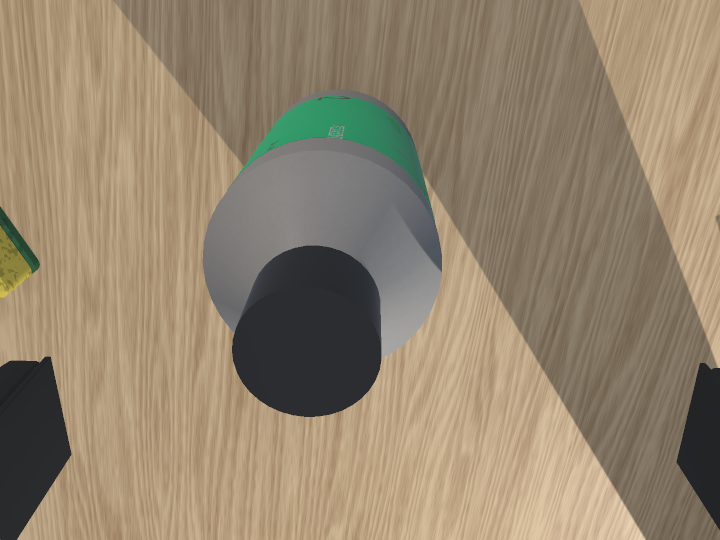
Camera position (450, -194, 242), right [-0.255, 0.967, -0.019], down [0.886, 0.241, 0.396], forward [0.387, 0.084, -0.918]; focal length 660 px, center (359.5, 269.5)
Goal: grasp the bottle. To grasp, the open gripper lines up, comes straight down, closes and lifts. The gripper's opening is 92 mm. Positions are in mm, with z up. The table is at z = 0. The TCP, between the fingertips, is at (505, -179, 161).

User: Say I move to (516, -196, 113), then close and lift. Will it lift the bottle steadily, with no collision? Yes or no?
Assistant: Yes

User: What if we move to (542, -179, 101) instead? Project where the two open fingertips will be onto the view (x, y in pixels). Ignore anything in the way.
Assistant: (153, 385) and (517, 389)
